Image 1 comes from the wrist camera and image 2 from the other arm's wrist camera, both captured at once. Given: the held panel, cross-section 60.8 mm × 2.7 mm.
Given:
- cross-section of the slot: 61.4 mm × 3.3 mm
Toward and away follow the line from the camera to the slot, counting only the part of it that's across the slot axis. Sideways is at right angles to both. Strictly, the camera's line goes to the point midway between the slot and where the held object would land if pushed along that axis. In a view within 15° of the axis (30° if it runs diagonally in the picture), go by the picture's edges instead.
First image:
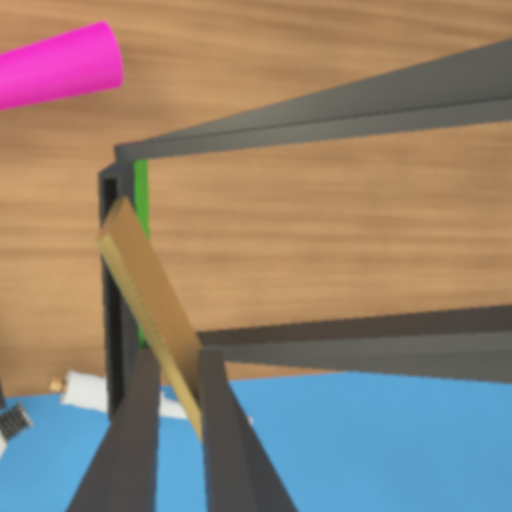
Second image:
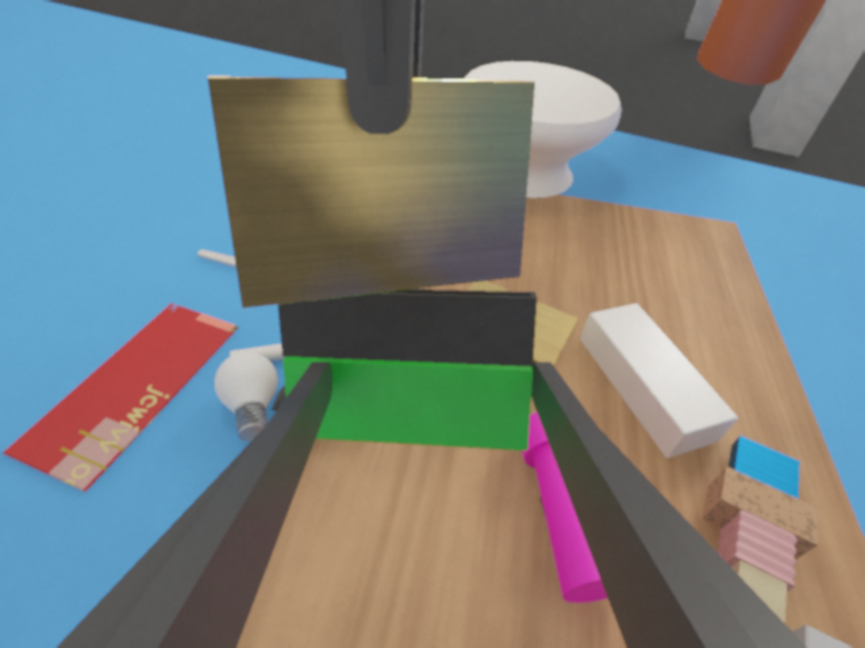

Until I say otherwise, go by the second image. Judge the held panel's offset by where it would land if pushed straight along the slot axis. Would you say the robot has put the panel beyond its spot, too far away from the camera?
No
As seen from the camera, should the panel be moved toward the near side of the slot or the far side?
far
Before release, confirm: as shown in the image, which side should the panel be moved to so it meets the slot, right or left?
Right
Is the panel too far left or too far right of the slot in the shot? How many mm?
Left, 3 mm
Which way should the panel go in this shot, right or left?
It should go right.
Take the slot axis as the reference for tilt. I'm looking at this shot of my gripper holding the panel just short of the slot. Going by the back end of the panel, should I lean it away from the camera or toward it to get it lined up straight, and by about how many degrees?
Away from the camera, 6°
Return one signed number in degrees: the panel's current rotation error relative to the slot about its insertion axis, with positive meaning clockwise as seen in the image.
-25
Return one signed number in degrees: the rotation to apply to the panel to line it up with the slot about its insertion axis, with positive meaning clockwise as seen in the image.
25
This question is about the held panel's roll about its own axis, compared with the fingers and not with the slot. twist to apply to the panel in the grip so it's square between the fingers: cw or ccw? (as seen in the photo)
cw
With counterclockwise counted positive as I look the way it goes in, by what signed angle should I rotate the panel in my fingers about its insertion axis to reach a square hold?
-25°
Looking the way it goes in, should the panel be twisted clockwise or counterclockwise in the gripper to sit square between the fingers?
It should be twisted clockwise in the gripper.
